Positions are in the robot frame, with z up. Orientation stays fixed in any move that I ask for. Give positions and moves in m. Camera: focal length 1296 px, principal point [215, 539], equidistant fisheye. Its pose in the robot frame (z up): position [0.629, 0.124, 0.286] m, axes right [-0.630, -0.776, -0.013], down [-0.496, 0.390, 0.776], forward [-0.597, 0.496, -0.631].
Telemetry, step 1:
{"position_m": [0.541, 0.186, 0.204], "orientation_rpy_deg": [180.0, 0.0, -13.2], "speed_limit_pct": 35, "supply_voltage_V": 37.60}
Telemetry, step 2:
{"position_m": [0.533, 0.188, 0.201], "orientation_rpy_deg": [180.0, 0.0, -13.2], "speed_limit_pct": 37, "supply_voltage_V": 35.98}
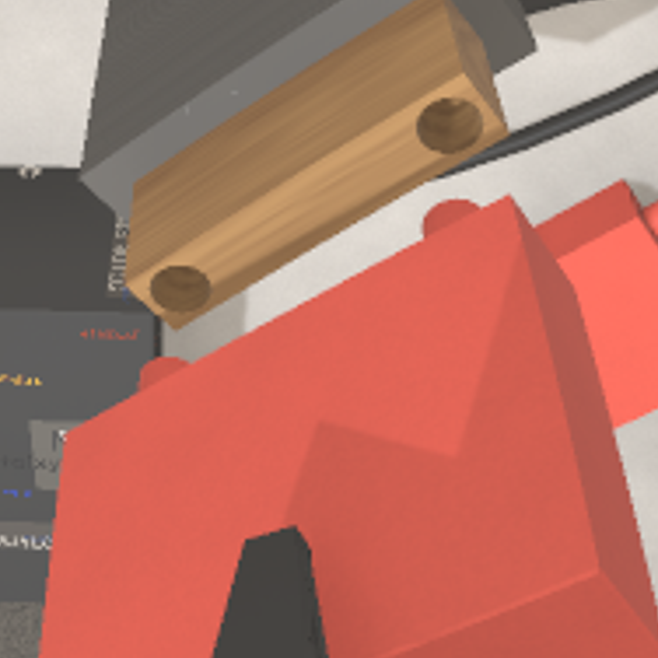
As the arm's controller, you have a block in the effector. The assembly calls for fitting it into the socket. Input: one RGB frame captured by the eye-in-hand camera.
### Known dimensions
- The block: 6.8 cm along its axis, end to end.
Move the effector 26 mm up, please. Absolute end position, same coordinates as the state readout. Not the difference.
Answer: [0.533, 0.188, 0.227]

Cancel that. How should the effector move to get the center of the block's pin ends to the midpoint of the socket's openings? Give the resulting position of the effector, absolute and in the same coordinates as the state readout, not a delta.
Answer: [0.537, 0.183, 0.188]
